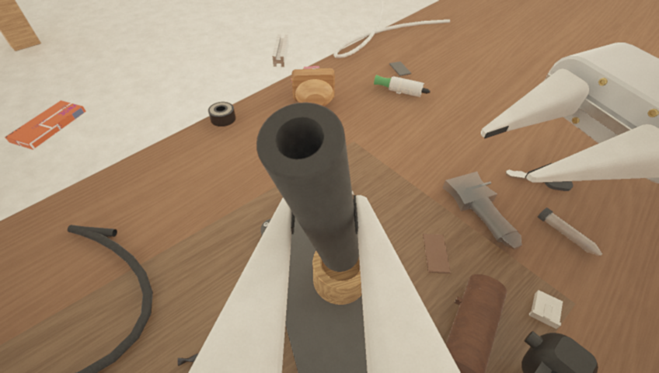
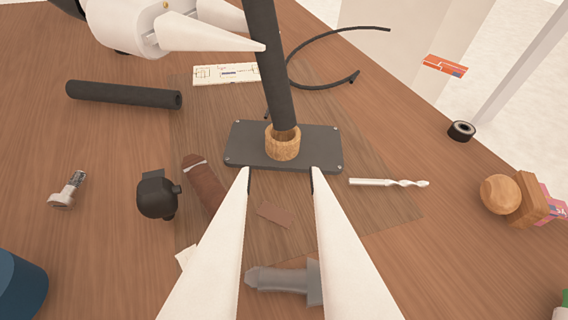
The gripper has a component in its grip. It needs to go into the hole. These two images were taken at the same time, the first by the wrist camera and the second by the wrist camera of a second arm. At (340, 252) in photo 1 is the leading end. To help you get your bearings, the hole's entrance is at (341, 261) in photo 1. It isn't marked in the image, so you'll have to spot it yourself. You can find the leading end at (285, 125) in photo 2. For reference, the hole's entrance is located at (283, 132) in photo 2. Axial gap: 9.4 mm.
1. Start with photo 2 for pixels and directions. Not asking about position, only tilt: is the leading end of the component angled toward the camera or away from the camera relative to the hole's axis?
Toward
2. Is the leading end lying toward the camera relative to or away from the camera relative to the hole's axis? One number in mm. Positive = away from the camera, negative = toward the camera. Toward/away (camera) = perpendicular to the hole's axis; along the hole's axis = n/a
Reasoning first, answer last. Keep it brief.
Photo 2: leading end at (285, 125), hole at (283, 132)
Photo 1: leading end at (340, 252), hole at (341, 261)
Let g be the gap along the axis, d the offset away from photo 2's camera, and s the offset to the right in photo 2
s ≈ 1.6 mm
In photo 2 it looks 7.5 mm out along the axis: 0.74 g + 0.68 d = 7.5
In photo 1 it looks -1.5 mm across the axis (right is positive): -0.89 d - 0.45 s = -1.5
Solving: g = 9.3 mm, d = 0.9 mm
Final answer: 0.9
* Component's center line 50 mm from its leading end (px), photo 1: (331, 229)
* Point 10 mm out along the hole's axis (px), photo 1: (342, 253)
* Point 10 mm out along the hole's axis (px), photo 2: (283, 125)
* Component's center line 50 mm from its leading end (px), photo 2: (274, 75)
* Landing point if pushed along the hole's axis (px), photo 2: (284, 132)
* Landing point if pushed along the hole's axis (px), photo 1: (339, 259)
